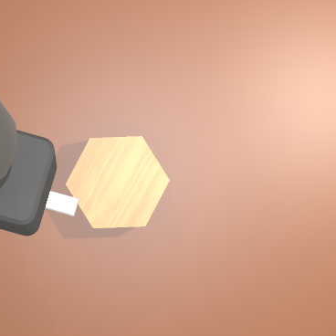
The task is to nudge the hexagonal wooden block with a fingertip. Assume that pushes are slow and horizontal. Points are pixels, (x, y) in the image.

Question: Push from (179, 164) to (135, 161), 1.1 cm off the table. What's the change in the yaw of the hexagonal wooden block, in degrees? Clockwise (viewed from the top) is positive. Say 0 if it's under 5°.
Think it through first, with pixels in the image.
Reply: In the image, it goes mostly left.
The center of mass is at (118, 181).
The push's line passes above the center of mass.
Pushing left, above the center of mass, turns it counterclockwise.
Answer: -16
